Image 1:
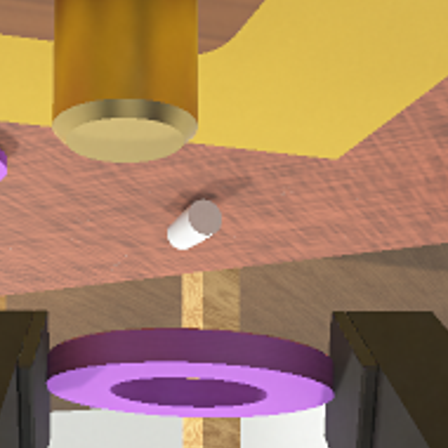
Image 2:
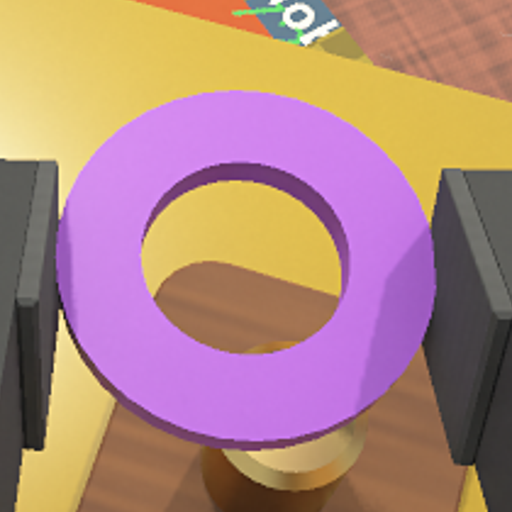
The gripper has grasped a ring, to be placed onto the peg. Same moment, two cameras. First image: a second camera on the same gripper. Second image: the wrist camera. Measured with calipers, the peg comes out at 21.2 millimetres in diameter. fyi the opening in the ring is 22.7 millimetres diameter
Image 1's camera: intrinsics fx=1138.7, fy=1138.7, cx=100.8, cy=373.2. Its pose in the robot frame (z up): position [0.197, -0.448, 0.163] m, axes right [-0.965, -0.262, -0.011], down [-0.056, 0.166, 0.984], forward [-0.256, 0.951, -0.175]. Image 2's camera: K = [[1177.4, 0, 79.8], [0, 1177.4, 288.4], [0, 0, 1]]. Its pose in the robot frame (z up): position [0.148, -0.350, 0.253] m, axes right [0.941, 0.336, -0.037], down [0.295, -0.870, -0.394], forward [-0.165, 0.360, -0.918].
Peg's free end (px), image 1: [124, 141]
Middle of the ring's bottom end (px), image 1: [189, 362]
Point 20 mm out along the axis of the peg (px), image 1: [123, 275]
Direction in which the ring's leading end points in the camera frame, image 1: [0.05, -0.98, 0.20]
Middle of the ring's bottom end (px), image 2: [240, 271]
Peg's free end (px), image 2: [291, 409]
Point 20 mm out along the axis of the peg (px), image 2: [313, 358]
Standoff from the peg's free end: 0.031 m
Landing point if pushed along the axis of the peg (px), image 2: [220, 365]
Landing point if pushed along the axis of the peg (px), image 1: [188, 156]
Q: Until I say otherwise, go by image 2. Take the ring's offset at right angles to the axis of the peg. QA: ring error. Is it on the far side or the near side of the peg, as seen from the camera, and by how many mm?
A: Far side, 3 mm
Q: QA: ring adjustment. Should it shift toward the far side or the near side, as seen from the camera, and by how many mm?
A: Near side, 3 mm
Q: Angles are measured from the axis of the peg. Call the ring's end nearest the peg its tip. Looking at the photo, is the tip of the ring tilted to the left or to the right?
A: To the left.
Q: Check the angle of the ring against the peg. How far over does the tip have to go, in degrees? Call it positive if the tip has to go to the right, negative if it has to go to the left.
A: +2.6°
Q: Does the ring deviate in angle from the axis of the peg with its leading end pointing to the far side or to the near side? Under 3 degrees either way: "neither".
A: neither
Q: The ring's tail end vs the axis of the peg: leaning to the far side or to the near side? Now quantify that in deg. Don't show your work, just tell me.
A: 1.0 degrees to the near side
